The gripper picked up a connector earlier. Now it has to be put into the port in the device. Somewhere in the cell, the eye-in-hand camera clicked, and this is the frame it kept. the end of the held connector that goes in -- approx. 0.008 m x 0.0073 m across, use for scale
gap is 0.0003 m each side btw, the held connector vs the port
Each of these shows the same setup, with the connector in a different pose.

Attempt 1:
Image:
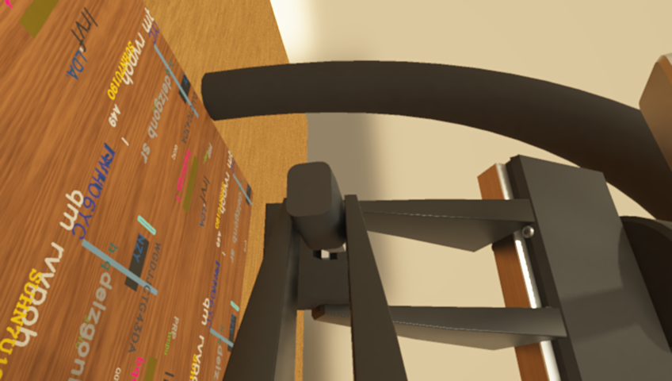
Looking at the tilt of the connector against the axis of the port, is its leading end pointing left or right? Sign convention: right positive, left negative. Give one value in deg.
7
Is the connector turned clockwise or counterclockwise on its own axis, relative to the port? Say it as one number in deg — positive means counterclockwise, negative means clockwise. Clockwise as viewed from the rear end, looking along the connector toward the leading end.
0
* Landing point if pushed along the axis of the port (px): (334, 252)
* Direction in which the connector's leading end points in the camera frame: [0.16, 0.46, 0.87]
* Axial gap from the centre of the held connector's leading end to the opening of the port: 11.2 mm

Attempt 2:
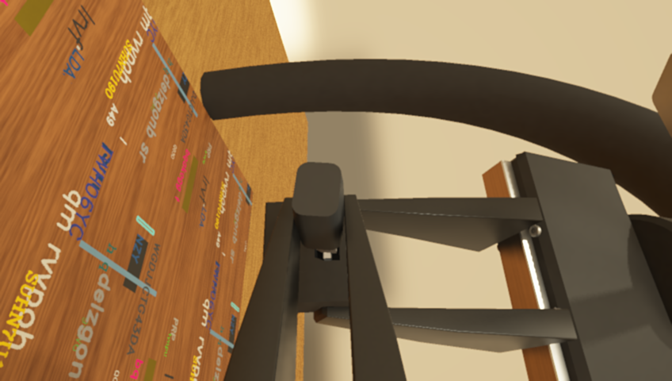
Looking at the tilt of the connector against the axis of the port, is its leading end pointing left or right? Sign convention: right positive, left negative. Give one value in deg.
0
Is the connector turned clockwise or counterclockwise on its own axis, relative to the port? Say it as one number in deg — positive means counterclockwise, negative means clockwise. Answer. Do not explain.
-7
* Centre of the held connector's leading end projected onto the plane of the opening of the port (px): (326, 247)
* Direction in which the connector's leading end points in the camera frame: [0.04, 0.46, 0.89]
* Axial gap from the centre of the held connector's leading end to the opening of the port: 6.6 mm

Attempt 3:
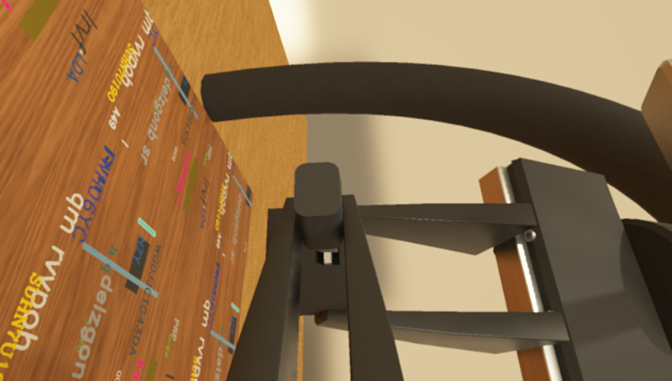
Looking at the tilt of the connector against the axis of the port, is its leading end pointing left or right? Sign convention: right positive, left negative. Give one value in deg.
0
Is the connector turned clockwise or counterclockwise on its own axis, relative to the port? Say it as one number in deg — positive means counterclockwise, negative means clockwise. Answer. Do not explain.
0
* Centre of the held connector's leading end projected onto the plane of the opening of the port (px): (327, 252)
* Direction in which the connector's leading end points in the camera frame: [0.03, 0.46, 0.89]
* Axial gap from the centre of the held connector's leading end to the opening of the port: 11.7 mm

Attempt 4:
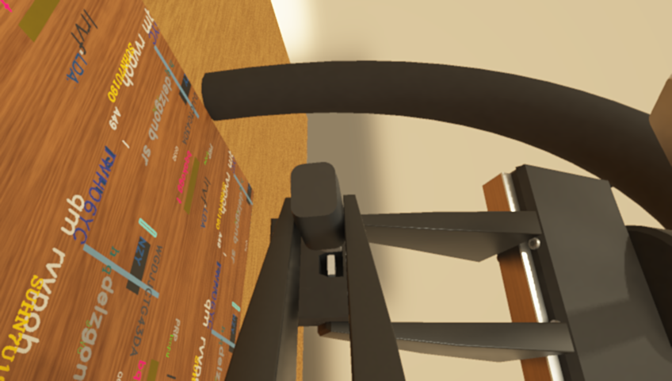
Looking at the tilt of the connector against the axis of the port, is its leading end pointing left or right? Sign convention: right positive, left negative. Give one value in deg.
3
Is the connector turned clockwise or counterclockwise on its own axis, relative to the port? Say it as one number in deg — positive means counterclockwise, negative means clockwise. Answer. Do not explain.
1
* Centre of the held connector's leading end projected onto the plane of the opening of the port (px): (330, 252)
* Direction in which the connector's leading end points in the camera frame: [0.09, 0.45, 0.89]
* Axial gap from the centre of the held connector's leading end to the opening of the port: 12.2 mm
